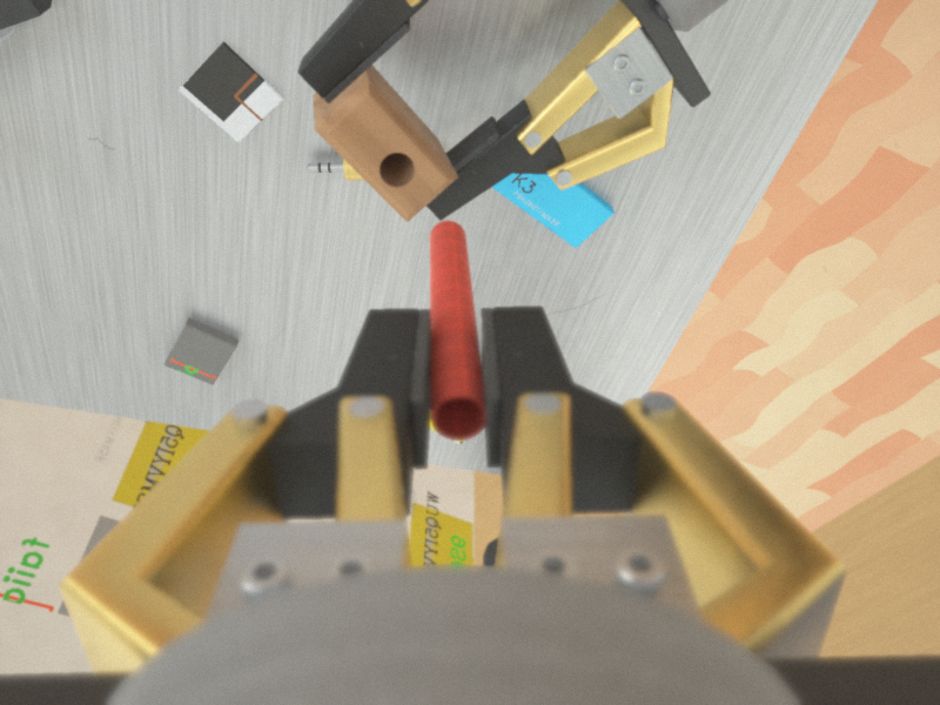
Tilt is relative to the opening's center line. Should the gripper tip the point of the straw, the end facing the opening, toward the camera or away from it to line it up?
Toward the camera

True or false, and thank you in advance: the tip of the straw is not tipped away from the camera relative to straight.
False

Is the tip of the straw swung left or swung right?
It's swung right.

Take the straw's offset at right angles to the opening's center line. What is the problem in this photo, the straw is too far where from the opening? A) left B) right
B

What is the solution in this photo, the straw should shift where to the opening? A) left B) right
A

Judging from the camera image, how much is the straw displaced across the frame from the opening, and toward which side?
6.0 mm toward the right

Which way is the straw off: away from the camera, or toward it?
away
